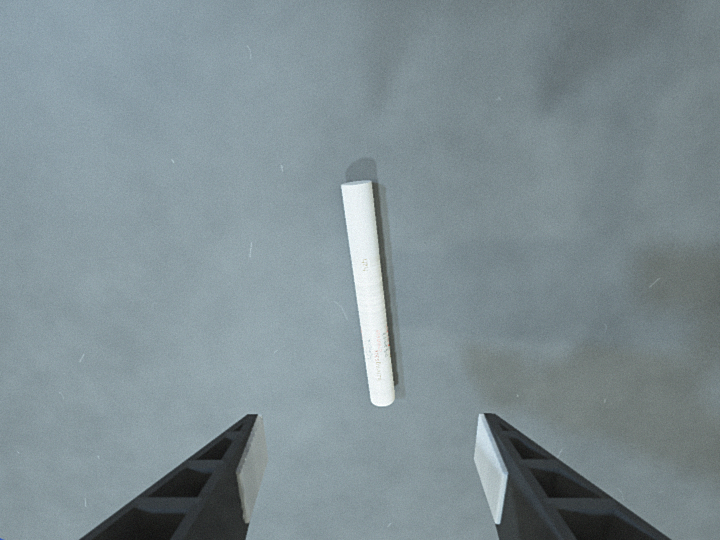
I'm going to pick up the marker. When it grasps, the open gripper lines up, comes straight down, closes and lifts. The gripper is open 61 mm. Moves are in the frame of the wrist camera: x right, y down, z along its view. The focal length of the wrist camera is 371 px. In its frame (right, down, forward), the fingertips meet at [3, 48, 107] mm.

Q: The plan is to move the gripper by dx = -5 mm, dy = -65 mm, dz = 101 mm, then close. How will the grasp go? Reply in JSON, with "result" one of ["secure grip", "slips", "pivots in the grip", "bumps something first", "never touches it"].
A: {"result": "secure grip"}

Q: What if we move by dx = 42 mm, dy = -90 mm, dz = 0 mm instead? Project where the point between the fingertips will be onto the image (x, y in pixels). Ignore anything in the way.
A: [513, 127]

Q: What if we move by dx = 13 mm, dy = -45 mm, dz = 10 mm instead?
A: [411, 279]
